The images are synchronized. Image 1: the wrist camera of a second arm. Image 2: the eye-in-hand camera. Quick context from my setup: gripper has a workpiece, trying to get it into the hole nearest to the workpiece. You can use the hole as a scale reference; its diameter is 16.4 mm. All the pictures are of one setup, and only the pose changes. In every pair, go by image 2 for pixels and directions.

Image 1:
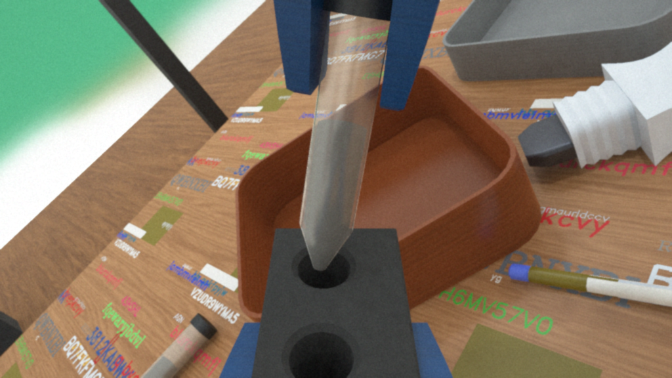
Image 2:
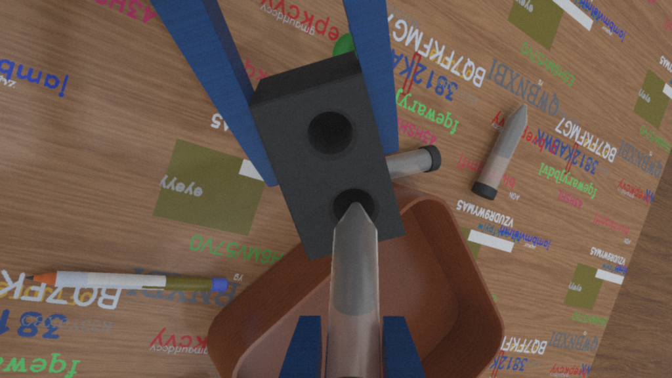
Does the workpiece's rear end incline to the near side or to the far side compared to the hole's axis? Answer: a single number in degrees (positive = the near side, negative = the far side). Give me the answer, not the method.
-15
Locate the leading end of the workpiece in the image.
(356, 205)
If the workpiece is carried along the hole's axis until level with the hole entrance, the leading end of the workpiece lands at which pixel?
(355, 204)
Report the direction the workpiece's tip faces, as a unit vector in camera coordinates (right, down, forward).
[0.05, -0.67, 0.74]

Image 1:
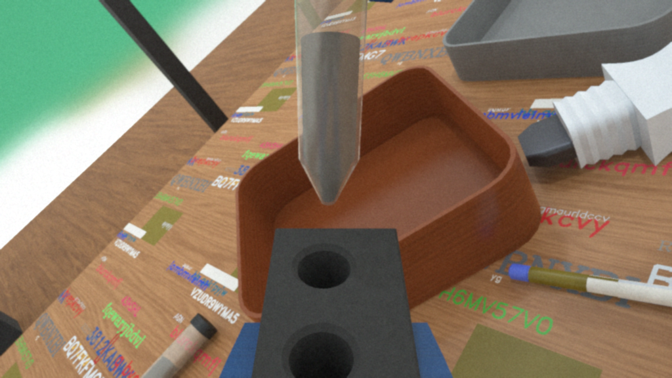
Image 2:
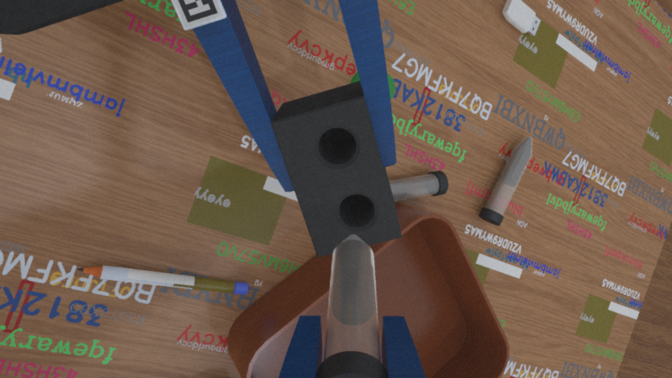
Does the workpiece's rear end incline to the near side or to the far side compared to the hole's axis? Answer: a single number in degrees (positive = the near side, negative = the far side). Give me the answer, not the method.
-2
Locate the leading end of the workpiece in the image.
(353, 238)
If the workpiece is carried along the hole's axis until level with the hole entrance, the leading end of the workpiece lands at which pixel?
(353, 212)
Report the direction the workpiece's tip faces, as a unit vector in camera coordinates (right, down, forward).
[0.04, -0.41, 0.91]
